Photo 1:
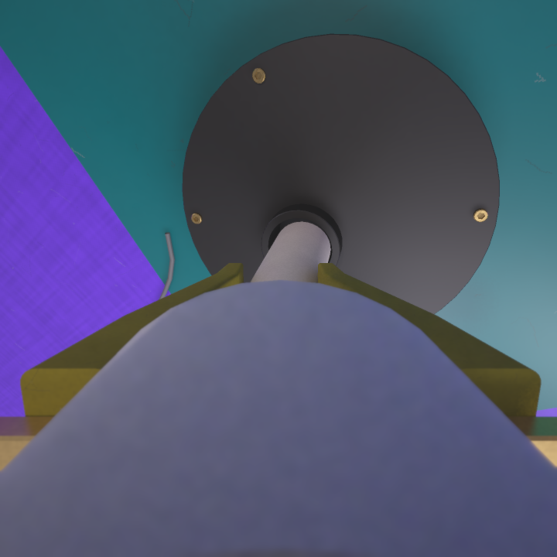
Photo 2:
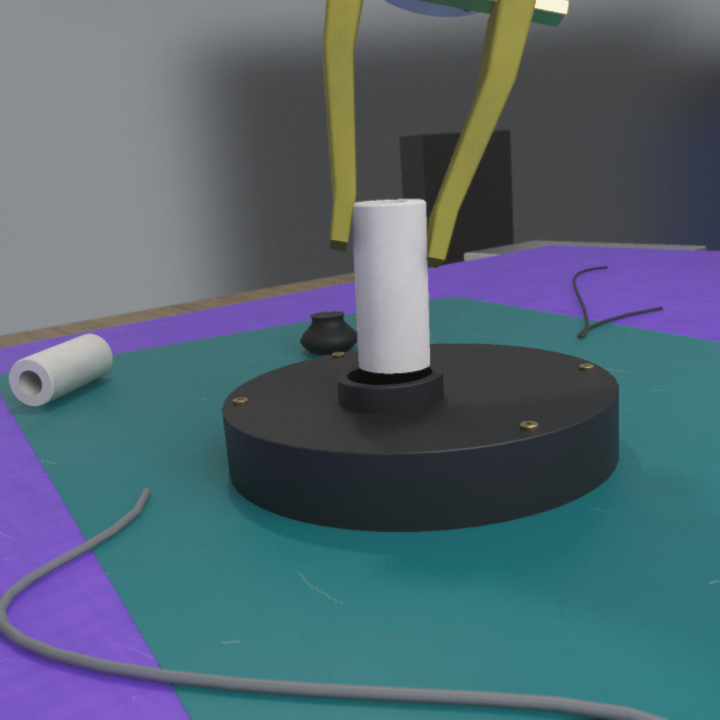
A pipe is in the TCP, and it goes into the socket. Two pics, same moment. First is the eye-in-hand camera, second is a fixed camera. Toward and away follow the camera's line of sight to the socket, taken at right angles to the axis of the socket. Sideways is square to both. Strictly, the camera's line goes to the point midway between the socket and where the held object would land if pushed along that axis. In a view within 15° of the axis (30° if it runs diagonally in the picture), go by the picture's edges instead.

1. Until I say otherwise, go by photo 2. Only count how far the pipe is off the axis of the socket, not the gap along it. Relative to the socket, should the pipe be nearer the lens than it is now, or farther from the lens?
Nearer
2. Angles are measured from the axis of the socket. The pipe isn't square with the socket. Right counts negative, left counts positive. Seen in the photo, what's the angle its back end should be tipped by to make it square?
2°
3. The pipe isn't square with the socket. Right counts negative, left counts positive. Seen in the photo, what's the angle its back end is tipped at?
-2°
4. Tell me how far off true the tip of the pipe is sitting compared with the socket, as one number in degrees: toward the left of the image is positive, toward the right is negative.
2°
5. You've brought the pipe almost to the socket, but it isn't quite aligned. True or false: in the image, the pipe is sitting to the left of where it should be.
False
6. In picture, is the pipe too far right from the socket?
Yes
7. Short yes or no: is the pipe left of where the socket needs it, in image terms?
No
